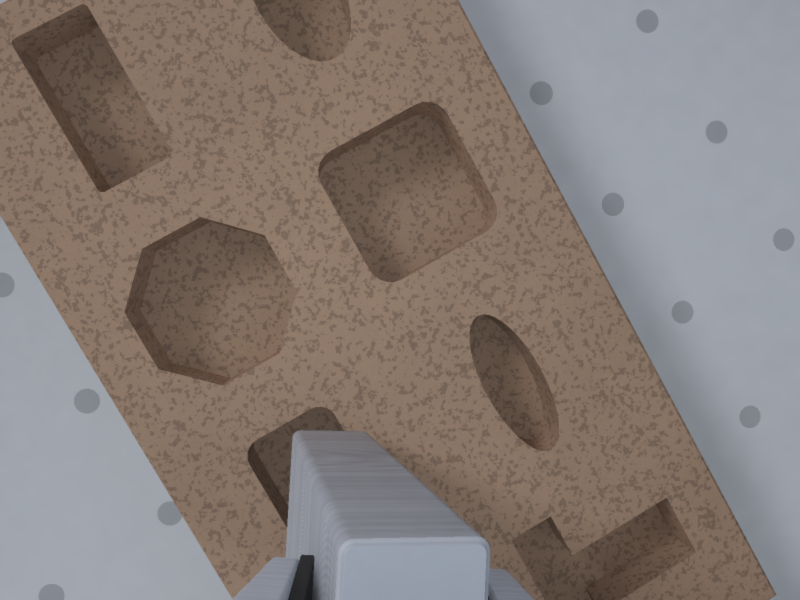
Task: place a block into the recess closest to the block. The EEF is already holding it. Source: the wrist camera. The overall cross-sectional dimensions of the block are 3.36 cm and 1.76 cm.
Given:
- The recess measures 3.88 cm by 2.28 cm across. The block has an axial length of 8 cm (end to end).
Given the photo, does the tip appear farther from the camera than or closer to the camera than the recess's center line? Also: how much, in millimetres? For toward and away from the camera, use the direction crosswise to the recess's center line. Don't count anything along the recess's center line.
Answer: Farther, 0.5 mm

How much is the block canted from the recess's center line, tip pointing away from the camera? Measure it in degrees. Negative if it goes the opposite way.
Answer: 4

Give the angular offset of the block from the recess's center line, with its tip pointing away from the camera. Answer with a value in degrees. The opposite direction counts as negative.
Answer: 4

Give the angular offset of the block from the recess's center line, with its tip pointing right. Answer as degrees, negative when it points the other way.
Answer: -7

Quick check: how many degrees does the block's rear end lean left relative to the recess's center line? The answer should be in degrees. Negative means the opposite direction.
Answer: -7

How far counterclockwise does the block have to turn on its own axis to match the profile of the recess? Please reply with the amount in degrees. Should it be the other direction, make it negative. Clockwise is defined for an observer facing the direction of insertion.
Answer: 33

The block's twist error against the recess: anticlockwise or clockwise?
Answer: The twist error is clockwise.
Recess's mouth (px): [324, 494]
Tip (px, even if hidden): [327, 504]
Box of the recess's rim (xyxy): [240, 399, 406, 589]
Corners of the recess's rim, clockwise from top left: [240, 449], [326, 399], [406, 539], [323, 589]
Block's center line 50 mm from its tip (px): [364, 589]
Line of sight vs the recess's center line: 18 degrees
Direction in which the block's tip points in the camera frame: [-0.22, 0.04, 0.97]
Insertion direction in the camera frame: [-0.10, -0.03, 0.99]
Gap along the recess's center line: 5.4 mm
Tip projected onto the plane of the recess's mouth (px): [327, 497]
